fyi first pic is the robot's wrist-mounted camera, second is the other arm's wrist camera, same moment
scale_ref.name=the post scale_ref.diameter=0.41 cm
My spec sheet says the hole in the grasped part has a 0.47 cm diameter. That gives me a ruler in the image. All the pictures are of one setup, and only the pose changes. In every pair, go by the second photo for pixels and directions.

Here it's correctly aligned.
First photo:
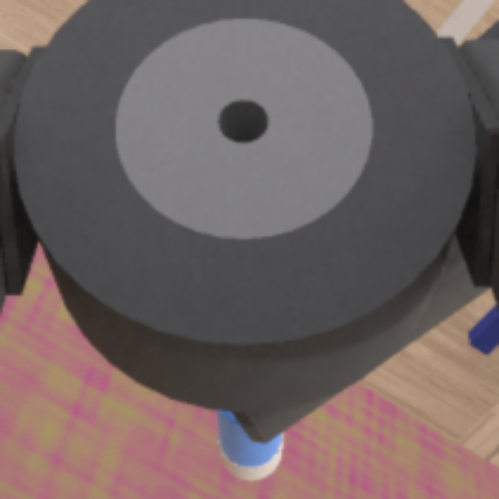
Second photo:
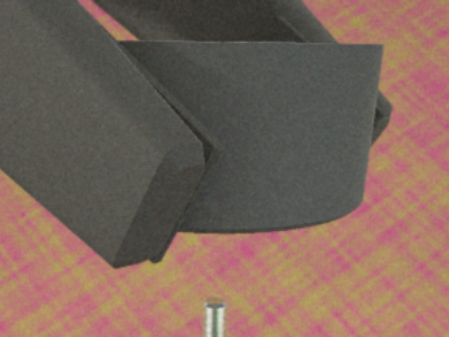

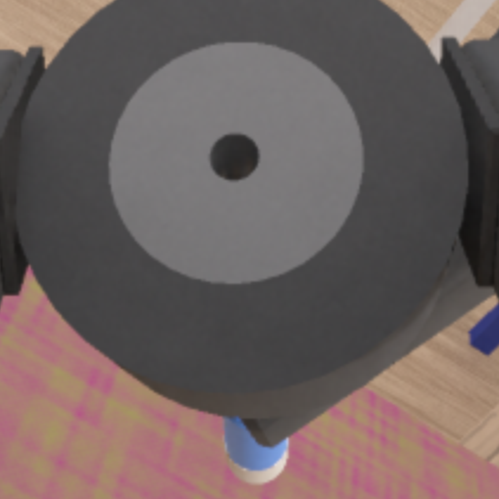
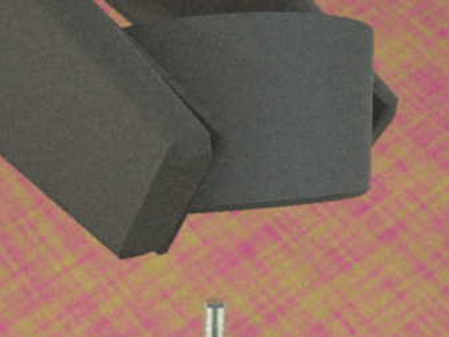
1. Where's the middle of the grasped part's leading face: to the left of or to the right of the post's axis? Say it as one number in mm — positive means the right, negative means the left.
1
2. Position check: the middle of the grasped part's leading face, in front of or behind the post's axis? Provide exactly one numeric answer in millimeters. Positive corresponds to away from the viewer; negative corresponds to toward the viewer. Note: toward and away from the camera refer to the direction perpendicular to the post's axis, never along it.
-1
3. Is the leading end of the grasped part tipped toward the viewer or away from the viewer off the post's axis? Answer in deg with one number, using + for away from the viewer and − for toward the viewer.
-10
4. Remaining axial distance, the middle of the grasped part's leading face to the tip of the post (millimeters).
16 mm

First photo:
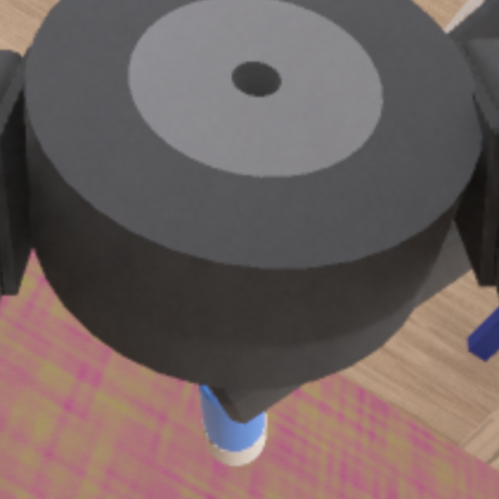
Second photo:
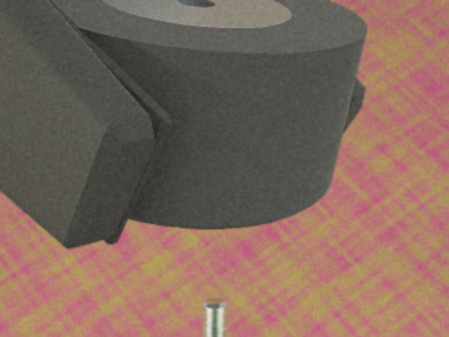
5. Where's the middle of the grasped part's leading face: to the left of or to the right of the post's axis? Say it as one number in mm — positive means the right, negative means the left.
-4
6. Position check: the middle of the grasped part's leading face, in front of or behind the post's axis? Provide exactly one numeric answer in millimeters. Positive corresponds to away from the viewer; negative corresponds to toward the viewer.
1
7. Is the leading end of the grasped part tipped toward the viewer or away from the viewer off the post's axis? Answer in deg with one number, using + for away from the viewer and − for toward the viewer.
13
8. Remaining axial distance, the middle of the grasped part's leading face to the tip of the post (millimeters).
21 mm

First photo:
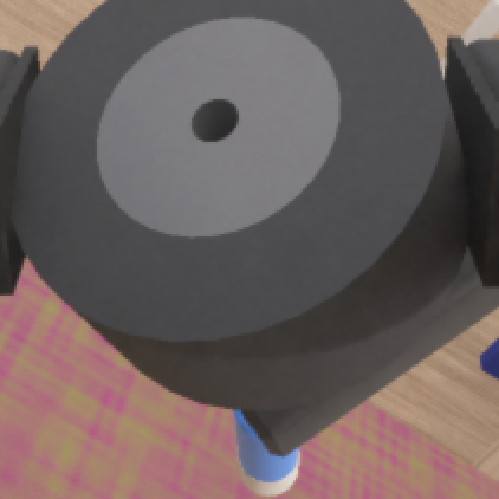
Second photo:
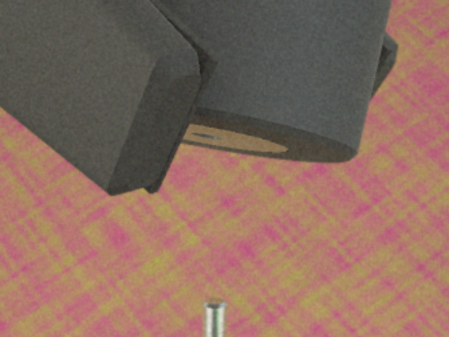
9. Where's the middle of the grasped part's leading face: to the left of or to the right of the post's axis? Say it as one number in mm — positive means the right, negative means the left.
-1
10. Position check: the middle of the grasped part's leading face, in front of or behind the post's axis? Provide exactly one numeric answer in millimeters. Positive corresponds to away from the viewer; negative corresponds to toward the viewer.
0
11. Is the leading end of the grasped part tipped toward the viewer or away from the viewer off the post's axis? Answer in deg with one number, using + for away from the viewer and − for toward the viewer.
-13
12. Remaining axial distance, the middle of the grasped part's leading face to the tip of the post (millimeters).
25 mm
